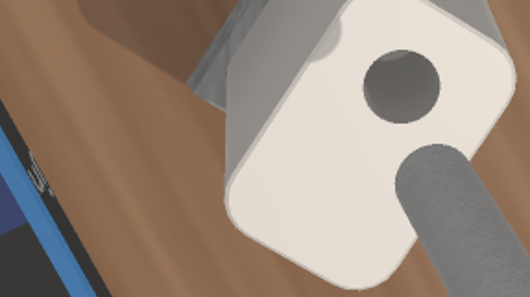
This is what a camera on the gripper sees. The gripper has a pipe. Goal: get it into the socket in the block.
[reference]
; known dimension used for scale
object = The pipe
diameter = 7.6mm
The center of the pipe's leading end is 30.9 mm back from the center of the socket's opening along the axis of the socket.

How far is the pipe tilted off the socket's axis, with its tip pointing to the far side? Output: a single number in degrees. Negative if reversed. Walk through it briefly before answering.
If it were straight, the pipe would be seen about 20° from end-on
It's seen about 25° from end-on
Its back end leans 25 - 20 = 5° to the far side, so its tip points to the near side
Answer: -5
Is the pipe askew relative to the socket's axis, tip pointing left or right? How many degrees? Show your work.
Tip at (434, 181)
20 mm back along its center line: (484, 266)
If it were straight, that would be at (454, 260)
The difference has a component of 26.8 px right
At about 11.73 px/mm, that's 26.8 / 11.73 = 2.3 mm
Its back end leans asin(2.3 / 20) = 7° that way, so its tip points left
Answer: left, 7°
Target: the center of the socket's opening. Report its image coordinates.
(401, 87)
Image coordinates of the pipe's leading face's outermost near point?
(425, 145)
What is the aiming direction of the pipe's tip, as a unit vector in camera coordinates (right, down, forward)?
[-0.24, -0.30, 0.92]
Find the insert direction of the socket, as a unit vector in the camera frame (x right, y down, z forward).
[-0.12, -0.27, 0.96]
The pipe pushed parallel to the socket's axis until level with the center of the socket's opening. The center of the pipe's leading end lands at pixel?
(409, 86)
